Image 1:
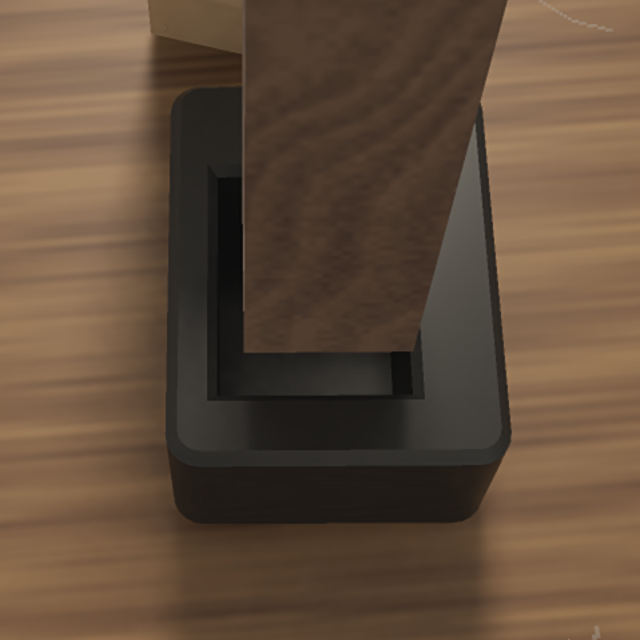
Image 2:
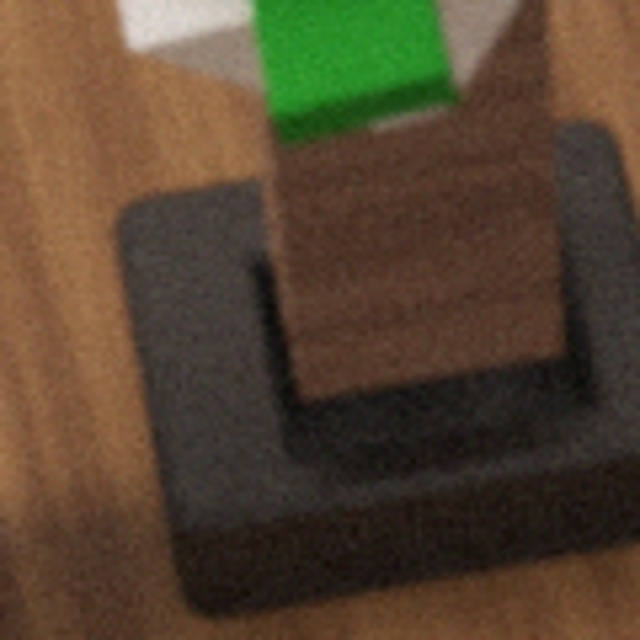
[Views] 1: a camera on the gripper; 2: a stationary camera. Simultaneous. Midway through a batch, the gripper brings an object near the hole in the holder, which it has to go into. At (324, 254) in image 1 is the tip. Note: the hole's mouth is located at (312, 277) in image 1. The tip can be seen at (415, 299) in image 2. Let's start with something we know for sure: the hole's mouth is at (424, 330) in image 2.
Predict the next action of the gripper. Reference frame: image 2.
It's lined up and straight, so guide it straight in.
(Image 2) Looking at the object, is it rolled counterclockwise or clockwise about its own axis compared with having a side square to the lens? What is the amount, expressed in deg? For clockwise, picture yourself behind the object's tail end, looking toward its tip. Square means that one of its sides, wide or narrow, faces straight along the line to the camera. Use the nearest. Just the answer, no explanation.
Counterclockwise, 6°
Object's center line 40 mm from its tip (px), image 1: (350, 27)
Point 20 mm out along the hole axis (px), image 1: (321, 184)
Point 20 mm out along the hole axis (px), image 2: (416, 232)
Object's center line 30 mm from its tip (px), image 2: (402, 148)
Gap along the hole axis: 4 mm
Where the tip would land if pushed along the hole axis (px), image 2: (417, 320)
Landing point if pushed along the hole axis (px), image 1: (322, 273)
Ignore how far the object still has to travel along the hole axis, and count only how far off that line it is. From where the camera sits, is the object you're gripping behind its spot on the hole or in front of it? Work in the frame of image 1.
Behind
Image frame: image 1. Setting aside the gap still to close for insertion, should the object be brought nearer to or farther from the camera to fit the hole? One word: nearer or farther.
nearer
